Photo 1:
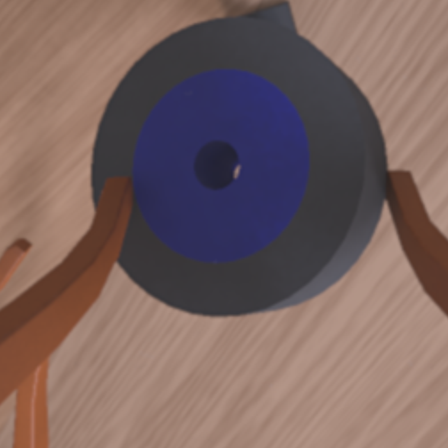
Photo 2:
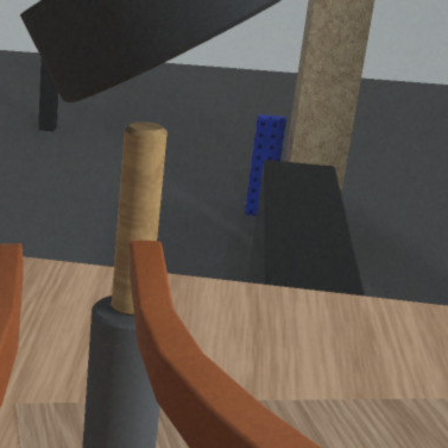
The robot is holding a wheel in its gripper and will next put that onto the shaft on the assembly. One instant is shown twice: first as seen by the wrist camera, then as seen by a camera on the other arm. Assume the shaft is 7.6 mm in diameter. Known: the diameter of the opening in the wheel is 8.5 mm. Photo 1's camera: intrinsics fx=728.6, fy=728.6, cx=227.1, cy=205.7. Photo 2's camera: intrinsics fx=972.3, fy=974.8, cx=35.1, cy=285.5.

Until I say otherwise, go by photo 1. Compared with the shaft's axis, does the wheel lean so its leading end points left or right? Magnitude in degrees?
Right, 25.1 deg

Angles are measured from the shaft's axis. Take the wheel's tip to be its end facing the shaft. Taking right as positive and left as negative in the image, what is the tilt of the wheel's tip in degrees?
25.1°

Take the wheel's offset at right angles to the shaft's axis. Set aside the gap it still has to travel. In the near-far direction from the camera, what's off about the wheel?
It's too near the camera.

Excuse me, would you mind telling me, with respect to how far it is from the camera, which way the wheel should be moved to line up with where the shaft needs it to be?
Farther from the camera

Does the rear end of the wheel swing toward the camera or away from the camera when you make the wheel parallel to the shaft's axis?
Away
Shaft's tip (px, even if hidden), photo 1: (215,153)
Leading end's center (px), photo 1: (255,176)
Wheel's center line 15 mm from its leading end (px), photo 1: (222,166)
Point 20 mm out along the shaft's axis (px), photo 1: (199,186)
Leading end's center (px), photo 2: (193,37)
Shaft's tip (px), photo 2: (146,126)
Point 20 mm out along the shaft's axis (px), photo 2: (155,11)
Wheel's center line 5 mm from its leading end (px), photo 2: (181,11)
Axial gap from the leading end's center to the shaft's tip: 14.9 mm
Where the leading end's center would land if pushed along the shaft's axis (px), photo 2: (184,118)
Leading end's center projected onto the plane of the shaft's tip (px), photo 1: (261,152)

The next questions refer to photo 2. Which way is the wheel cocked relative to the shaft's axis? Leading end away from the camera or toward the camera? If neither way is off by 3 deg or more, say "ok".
Toward

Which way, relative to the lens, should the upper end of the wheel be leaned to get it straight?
Toward the lens

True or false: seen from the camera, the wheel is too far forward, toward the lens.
False

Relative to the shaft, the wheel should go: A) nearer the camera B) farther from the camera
A
